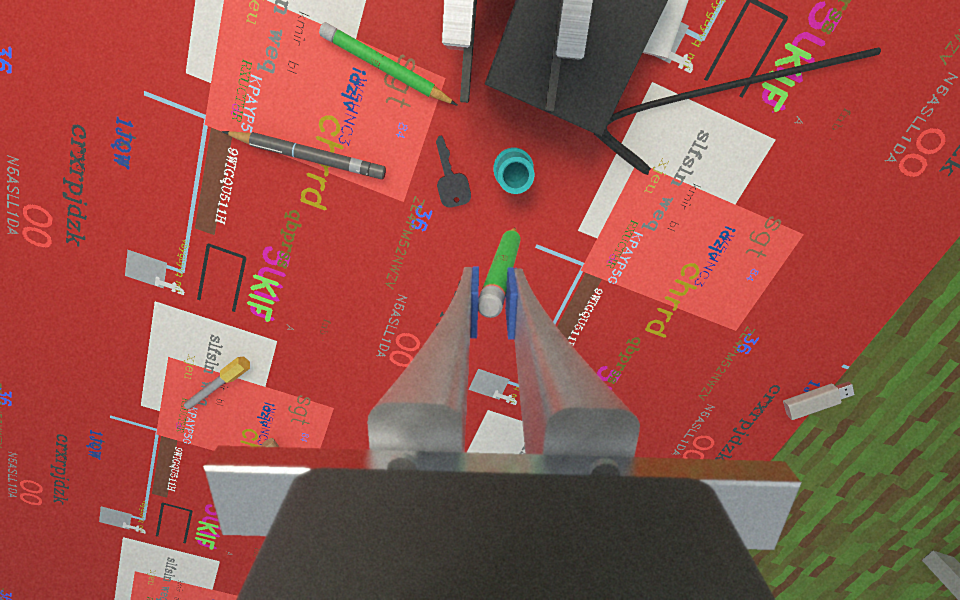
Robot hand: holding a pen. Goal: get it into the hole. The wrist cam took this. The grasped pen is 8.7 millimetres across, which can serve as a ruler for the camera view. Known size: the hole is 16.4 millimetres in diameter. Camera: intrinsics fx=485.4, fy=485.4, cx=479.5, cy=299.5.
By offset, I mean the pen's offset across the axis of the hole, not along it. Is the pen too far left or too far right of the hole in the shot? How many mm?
Left, 5.6 mm
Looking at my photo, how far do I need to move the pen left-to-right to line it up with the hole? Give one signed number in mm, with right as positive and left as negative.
+5.6 mm
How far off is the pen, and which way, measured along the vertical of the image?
11.9 mm toward the bottom
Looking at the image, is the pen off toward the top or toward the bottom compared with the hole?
It's off toward the bottom of the image.
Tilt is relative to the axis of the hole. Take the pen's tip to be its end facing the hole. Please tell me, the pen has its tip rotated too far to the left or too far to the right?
Too far to the right.
